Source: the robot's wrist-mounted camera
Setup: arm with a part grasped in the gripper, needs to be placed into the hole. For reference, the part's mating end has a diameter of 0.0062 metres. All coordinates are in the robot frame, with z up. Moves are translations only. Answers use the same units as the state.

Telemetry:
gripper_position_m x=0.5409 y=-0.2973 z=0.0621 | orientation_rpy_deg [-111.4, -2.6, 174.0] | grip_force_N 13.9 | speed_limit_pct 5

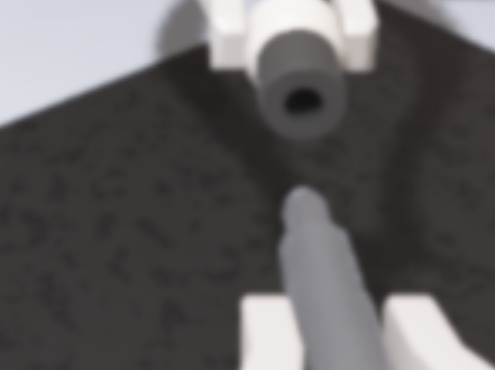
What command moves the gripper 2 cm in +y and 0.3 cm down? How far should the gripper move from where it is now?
x=0.0000 y=0.0200 z=-0.0030

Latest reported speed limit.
5%
